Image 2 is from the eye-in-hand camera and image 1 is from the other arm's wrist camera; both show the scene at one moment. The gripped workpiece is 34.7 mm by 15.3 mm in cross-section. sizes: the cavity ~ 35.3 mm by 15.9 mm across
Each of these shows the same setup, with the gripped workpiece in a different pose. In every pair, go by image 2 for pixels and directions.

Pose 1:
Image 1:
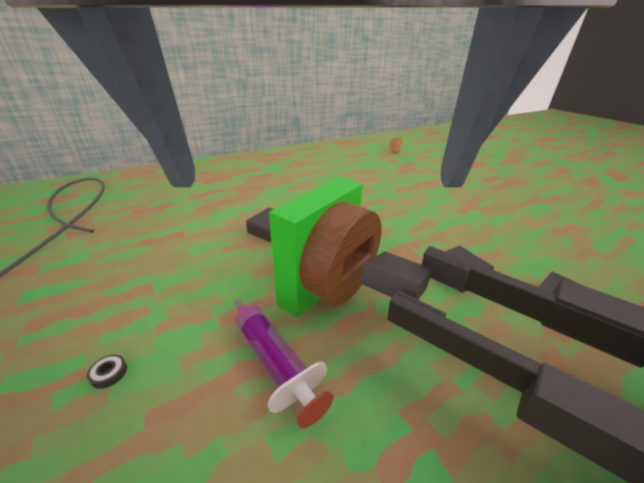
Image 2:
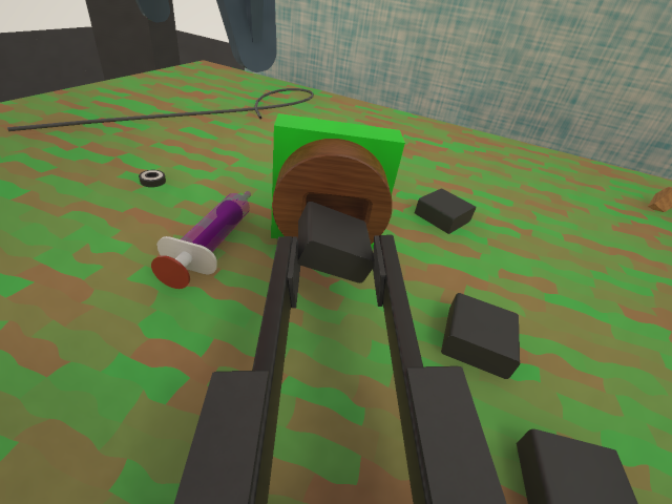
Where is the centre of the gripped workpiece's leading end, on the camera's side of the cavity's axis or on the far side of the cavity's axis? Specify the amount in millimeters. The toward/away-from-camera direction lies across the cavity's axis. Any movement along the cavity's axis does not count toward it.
Camera's side, 0.3 mm
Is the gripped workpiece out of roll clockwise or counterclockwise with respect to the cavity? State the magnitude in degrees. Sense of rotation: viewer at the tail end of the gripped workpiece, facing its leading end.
Clockwise, 18 degrees
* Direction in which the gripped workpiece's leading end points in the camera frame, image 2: [-0.09, -0.62, 0.78]
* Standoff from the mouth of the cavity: 12.6 mm

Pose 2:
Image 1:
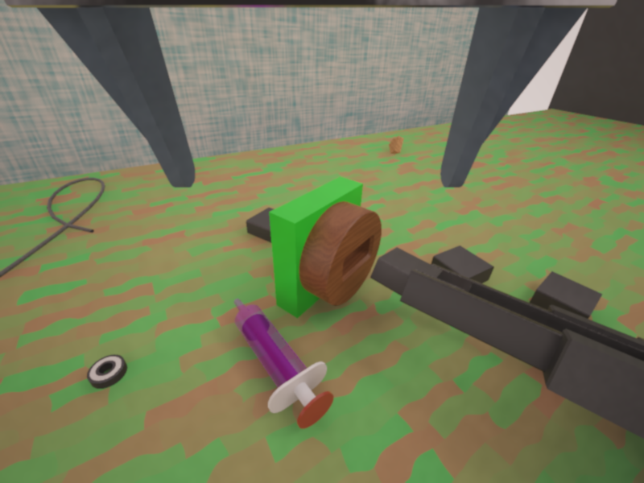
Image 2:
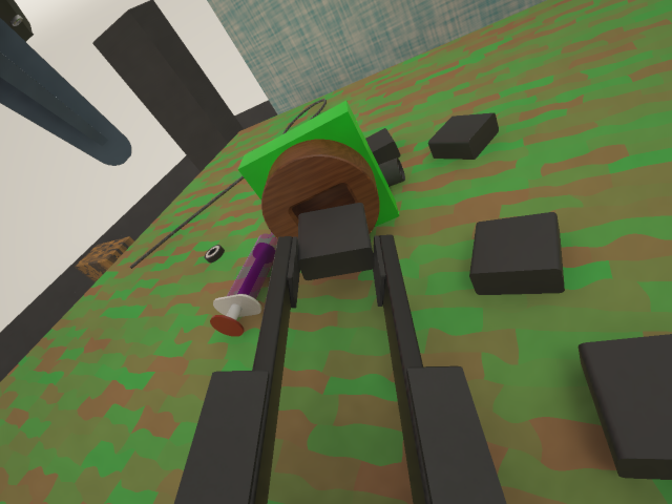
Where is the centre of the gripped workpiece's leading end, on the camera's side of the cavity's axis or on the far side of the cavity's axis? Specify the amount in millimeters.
Camera's side, 3.4 mm
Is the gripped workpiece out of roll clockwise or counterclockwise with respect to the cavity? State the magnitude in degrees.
Clockwise, 17 degrees
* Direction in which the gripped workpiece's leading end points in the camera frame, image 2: [-0.08, -0.69, 0.72]
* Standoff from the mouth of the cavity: 16.0 mm

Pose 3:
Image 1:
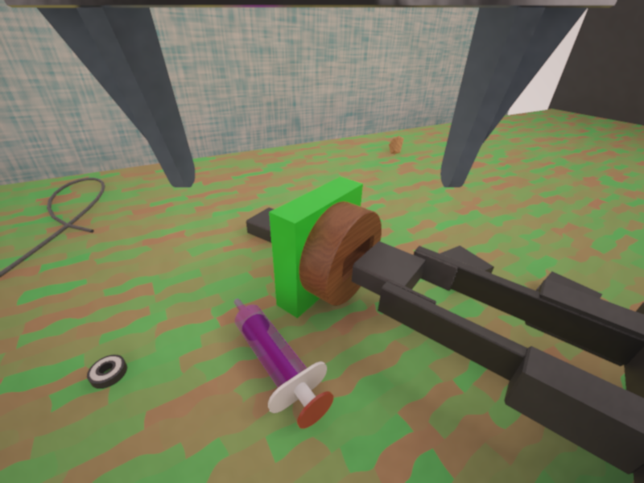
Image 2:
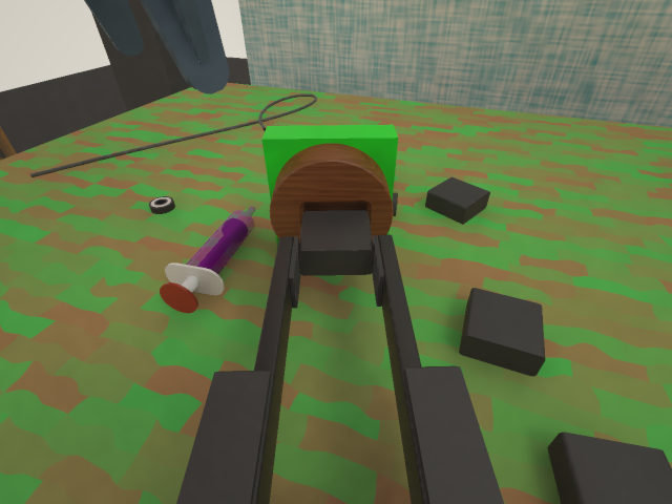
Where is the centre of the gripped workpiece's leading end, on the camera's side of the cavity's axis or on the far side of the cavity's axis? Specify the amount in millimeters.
0.0 mm
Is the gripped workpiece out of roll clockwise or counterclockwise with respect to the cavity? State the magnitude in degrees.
0 degrees
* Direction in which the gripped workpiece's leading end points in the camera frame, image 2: [-0.02, -0.62, 0.79]
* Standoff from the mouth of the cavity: 5.8 mm

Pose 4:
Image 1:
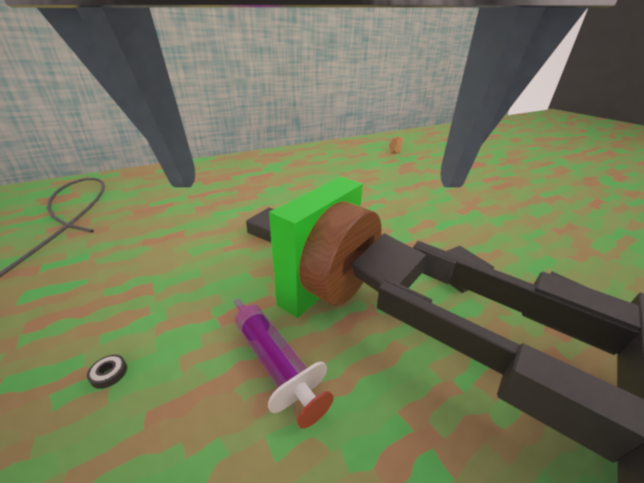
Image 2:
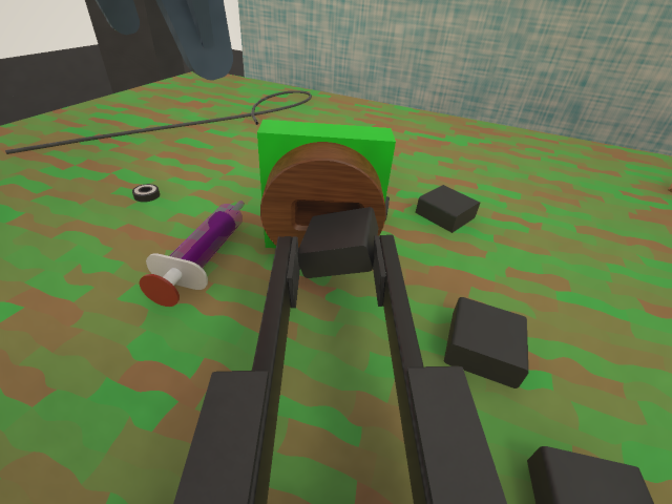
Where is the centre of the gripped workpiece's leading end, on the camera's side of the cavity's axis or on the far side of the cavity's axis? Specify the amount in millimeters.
Far side, 2.2 mm
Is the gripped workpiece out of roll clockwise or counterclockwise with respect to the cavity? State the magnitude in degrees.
Counterclockwise, 21 degrees
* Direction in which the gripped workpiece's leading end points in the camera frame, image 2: [0.16, -0.59, 0.79]
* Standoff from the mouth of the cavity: 3.5 mm

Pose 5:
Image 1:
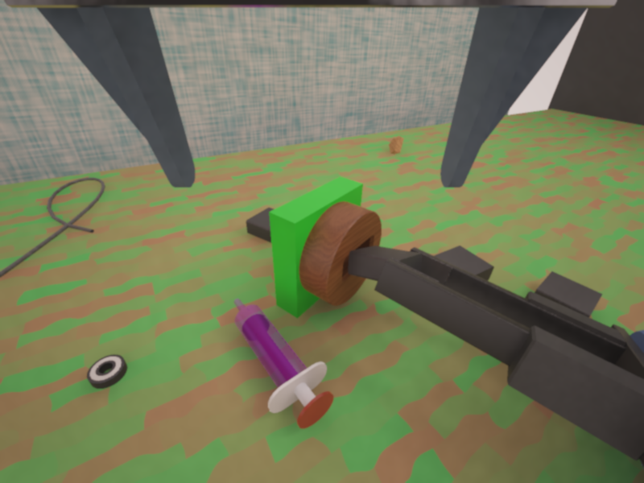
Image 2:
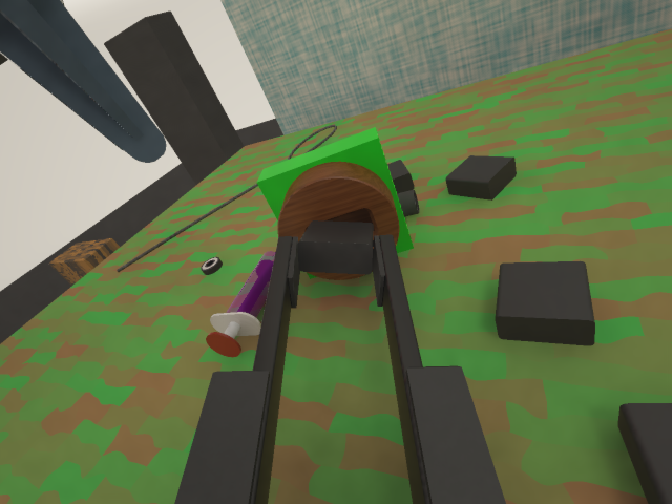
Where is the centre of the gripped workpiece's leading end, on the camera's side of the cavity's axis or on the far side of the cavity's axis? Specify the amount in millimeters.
Camera's side, 0.1 mm
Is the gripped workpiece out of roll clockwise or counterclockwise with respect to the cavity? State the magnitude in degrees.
Clockwise, 21 degrees
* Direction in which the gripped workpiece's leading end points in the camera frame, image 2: [0.09, -0.35, 0.93]
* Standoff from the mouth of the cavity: 3.3 mm
